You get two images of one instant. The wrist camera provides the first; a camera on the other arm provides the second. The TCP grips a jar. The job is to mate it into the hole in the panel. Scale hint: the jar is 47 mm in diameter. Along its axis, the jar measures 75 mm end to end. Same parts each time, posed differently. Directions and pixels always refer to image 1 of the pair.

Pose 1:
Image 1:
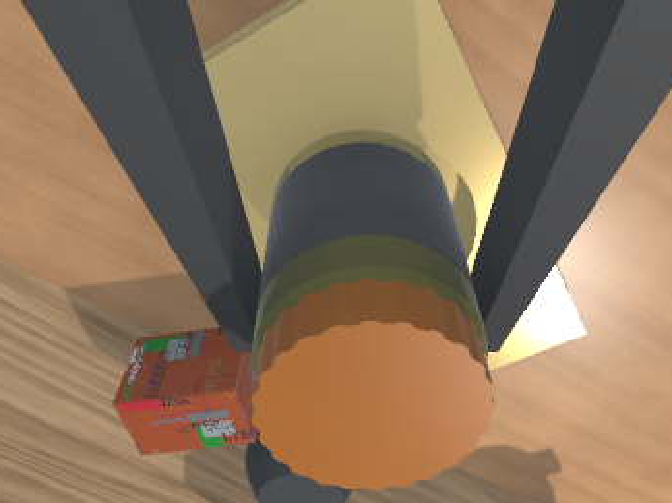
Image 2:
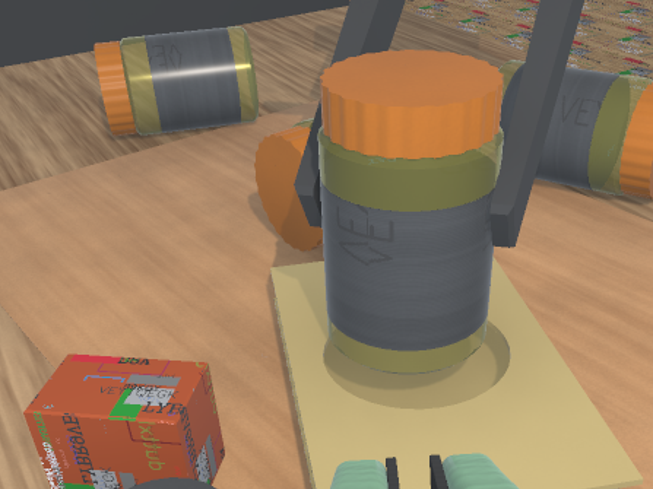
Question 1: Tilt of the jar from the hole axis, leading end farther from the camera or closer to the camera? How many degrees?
0°

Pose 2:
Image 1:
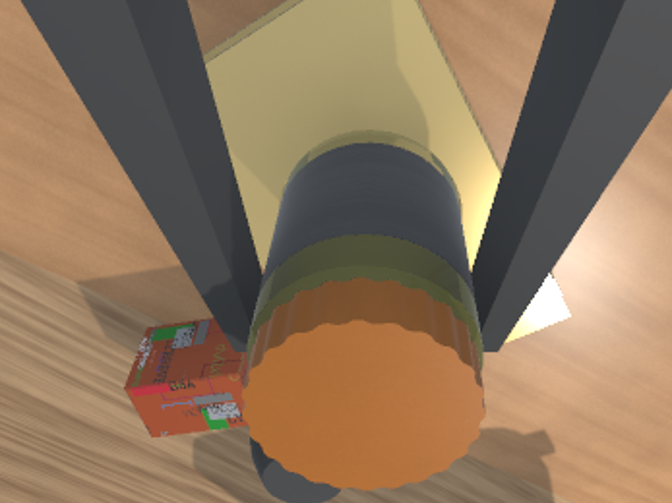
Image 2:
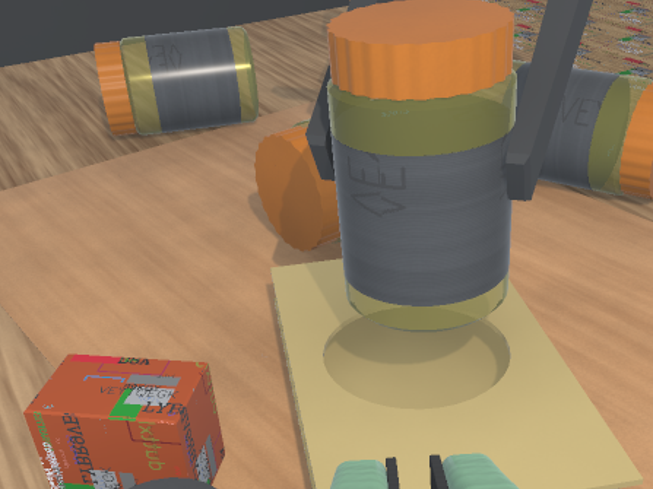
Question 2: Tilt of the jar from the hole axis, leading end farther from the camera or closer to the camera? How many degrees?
0°

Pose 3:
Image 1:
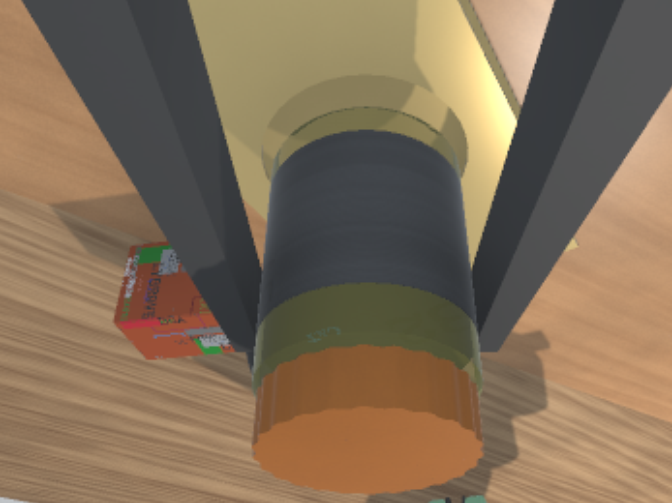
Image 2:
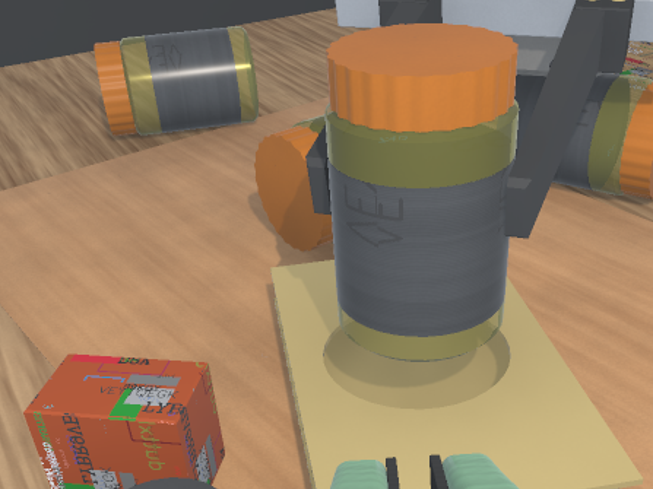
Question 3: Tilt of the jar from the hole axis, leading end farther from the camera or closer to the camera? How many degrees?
0°

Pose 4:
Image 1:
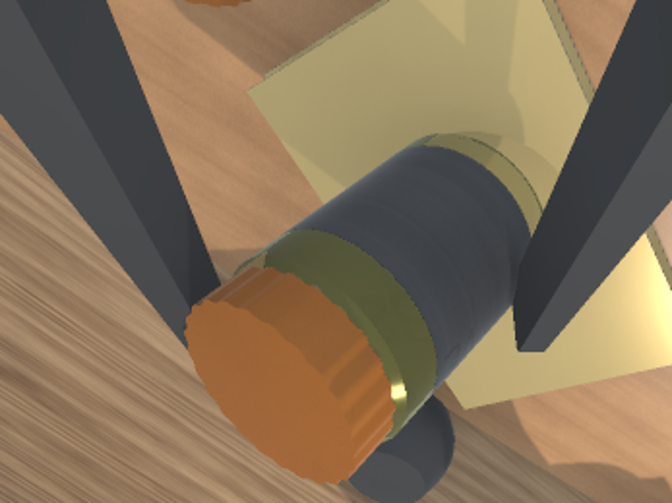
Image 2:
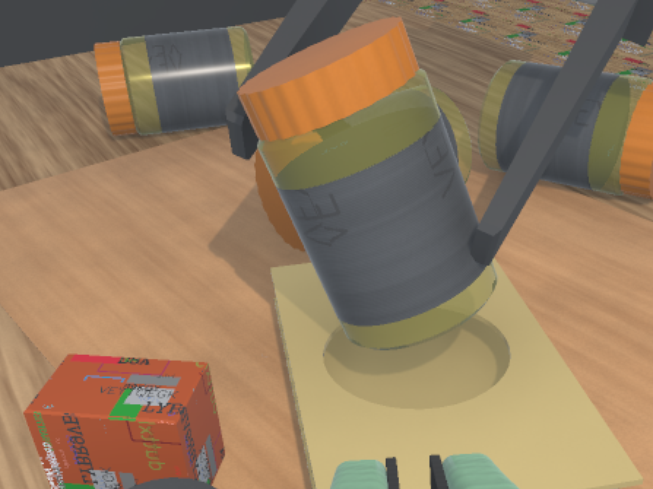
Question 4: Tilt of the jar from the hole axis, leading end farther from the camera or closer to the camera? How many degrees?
Closer, 6°
